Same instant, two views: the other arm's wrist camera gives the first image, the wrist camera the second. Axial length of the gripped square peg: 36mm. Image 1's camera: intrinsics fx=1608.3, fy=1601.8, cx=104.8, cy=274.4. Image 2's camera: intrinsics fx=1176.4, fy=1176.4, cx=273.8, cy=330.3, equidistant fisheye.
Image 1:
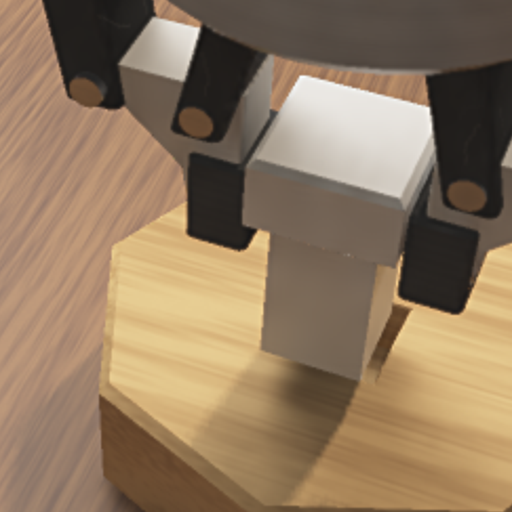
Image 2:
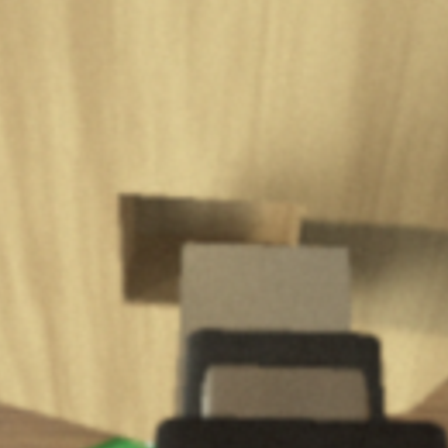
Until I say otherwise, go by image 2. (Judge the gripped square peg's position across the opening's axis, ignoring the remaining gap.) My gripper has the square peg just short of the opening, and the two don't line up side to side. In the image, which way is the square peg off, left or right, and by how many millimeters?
Right, 5.3 mm
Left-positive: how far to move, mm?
5.3 mm
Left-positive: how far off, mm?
-5.3 mm
